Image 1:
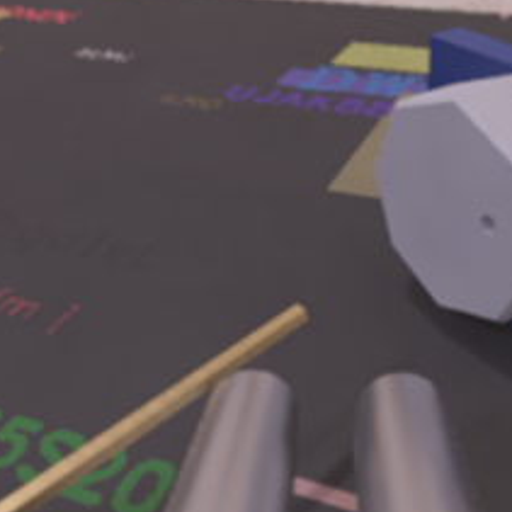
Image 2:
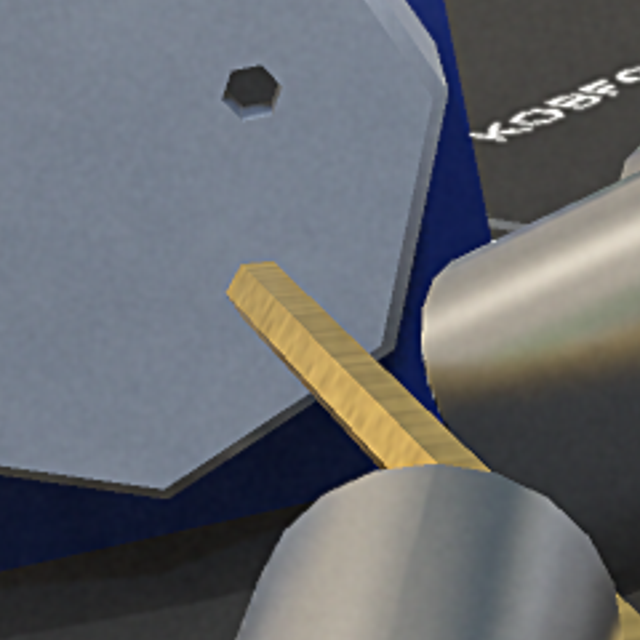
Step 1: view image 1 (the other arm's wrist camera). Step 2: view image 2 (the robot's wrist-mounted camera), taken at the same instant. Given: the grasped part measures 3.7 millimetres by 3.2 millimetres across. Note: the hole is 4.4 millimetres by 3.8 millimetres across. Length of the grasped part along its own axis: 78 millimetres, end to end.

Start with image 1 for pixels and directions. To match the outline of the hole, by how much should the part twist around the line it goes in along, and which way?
Anticlockwise, 11°.
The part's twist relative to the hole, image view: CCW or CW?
CW
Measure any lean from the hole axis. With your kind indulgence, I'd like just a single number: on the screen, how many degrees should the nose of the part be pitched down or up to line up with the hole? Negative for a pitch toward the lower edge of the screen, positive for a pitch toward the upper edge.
-9°
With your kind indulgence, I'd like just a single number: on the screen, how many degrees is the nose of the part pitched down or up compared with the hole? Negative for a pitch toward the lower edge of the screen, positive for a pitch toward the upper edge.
+9°
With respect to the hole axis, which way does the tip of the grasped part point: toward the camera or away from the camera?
Away
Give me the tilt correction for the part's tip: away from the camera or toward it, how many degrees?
Toward the camera, 10°
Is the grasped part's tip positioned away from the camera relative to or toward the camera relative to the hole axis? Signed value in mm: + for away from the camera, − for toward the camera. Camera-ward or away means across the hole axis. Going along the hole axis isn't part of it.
+1
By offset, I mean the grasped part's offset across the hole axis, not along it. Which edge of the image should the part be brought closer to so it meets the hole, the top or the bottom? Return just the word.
top
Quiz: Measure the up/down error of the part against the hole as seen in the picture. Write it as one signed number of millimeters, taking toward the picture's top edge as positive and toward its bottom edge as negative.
-1 mm
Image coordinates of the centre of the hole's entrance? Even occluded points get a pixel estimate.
[488, 225]
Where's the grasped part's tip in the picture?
[301, 312]
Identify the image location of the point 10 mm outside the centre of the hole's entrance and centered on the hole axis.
[450, 241]
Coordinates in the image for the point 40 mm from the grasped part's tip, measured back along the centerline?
[91, 456]
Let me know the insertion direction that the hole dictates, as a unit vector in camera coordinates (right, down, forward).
[0.83, -0.34, 0.45]
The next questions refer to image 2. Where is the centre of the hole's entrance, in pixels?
[252, 93]
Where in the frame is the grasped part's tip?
[256, 288]
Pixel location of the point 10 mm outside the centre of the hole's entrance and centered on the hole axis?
[251, 127]
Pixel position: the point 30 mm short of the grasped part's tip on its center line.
[402, 438]
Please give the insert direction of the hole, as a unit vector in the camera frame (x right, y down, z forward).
[-0.17, -0.20, 0.96]
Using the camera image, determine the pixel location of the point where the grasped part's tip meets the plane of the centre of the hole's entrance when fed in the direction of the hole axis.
[257, 105]
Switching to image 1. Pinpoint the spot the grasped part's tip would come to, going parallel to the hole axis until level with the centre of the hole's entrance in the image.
[488, 229]
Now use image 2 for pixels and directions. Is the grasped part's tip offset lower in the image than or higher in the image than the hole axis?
Lower
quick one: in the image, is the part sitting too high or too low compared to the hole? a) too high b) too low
b
